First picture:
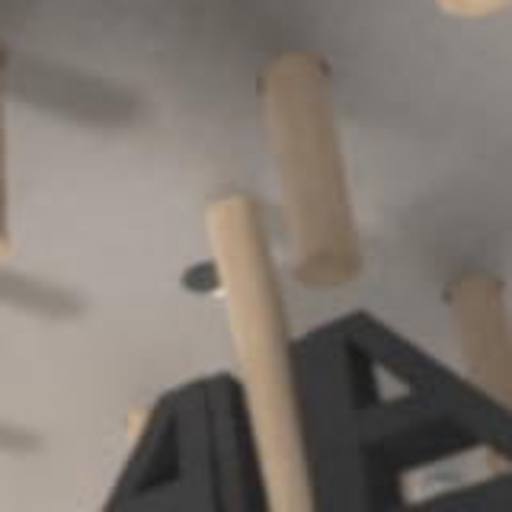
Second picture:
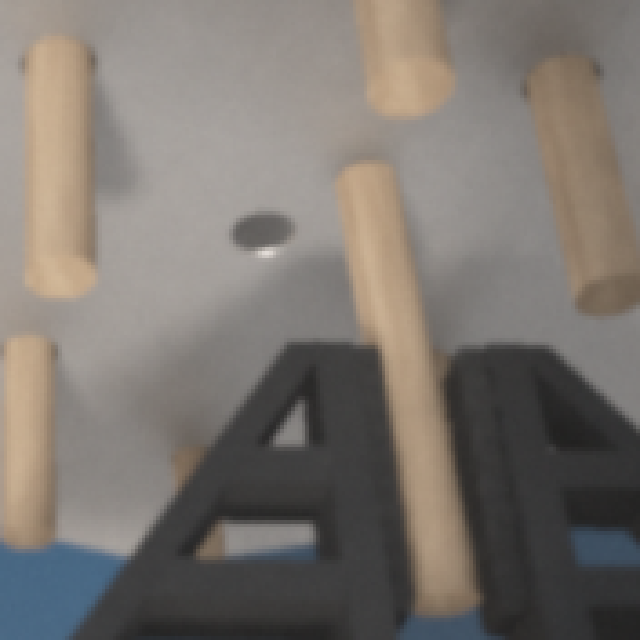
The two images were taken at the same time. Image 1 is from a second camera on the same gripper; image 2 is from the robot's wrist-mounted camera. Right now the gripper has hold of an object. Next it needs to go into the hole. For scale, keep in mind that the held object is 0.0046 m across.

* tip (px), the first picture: (233, 213)
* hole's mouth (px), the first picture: (209, 279)
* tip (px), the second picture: (365, 180)
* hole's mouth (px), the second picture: (262, 233)
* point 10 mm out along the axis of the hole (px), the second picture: (272, 335)
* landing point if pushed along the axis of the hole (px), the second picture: (365, 177)
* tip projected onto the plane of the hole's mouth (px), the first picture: (232, 210)

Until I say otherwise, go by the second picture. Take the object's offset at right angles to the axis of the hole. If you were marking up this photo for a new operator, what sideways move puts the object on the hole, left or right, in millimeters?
Left, 8.2 mm

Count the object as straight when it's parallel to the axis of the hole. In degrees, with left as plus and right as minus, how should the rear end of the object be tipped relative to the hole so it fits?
+2°

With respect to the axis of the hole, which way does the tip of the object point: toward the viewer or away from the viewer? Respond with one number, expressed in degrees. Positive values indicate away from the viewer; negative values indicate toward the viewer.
-3

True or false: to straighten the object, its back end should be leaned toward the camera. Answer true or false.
true

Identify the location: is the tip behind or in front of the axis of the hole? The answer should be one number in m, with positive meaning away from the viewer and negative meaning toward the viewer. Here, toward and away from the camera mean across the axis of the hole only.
-0.0050

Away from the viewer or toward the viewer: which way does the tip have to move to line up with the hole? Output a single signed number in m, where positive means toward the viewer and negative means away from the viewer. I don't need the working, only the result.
-0.0050

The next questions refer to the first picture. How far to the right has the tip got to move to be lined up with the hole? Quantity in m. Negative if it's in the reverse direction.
-0.0028

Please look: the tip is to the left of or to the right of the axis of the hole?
right
